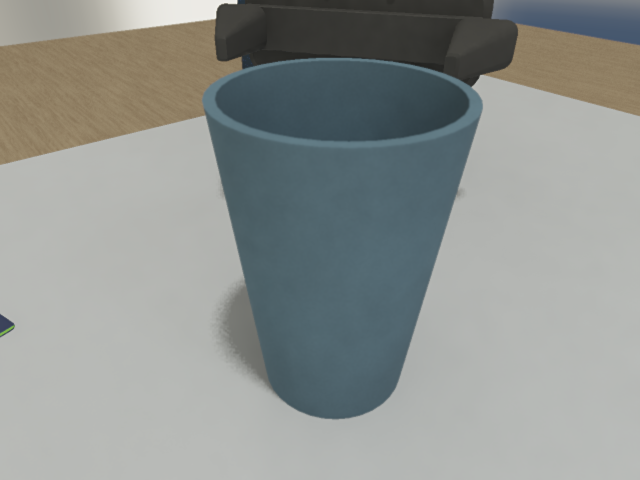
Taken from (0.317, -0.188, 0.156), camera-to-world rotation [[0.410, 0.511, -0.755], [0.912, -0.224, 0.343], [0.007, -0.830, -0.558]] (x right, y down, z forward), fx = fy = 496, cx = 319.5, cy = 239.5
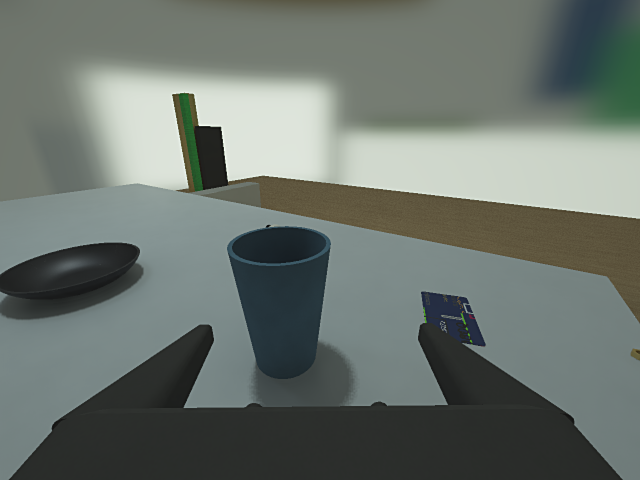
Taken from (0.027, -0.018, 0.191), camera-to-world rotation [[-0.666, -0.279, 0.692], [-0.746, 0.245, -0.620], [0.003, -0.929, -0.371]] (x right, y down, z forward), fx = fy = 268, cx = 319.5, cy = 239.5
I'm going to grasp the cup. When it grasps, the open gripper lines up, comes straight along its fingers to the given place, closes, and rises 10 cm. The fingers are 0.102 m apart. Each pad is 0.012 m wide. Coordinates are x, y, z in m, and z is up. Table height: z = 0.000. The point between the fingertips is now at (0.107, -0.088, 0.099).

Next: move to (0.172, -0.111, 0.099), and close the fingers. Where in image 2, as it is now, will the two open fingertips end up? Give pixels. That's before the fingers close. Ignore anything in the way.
(209, 270) and (352, 270)

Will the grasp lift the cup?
No.
